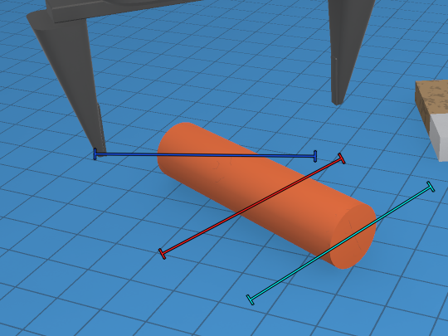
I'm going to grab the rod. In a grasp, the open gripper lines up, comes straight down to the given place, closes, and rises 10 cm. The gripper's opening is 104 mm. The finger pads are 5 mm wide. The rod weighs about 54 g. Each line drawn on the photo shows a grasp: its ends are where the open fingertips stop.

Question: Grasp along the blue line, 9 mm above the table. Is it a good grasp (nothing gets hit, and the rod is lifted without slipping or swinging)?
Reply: No
